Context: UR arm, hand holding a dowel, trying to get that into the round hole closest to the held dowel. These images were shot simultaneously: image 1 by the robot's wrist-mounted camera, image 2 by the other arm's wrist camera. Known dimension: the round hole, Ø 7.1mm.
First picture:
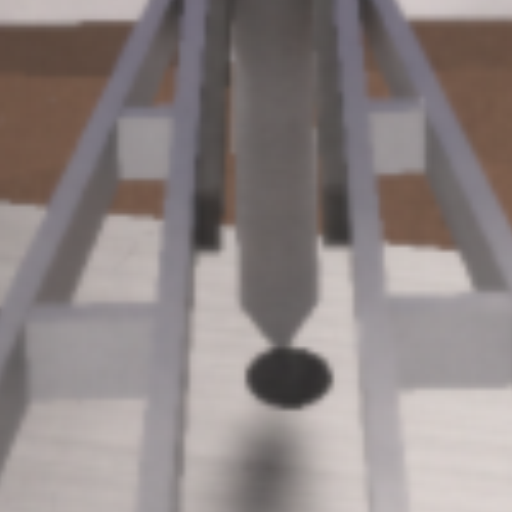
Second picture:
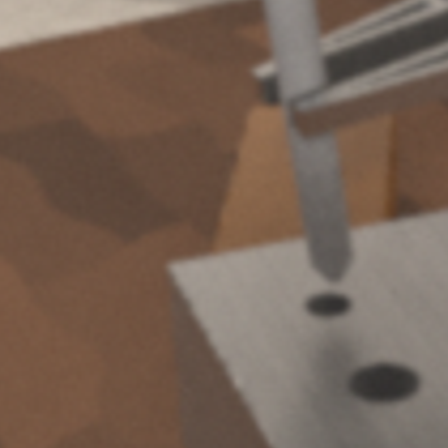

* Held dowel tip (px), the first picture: (280, 342)
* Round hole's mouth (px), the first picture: (288, 377)
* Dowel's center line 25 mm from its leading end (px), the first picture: (272, 49)
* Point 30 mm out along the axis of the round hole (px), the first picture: (298, 57)
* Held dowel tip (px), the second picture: (335, 280)
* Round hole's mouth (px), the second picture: (328, 305)
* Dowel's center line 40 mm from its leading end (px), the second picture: (294, 34)
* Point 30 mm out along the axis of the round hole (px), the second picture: (321, 116)
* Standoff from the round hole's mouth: 0.0042 m
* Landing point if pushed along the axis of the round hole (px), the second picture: (336, 305)
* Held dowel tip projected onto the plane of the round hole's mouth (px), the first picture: (278, 384)
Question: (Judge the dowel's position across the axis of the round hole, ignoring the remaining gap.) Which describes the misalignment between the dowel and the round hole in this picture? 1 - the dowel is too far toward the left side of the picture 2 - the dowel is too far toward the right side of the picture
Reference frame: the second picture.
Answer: 2
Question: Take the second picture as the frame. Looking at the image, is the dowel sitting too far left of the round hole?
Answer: No
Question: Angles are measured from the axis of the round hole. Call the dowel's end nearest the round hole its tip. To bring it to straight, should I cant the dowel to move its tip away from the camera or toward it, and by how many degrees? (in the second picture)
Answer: Tip toward the camera, 6°
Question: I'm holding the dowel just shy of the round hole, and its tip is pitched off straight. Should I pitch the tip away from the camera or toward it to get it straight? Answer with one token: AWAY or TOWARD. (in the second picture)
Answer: TOWARD
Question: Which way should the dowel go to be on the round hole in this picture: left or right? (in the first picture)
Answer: right
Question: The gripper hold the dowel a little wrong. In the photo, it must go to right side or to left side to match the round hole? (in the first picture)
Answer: Right side
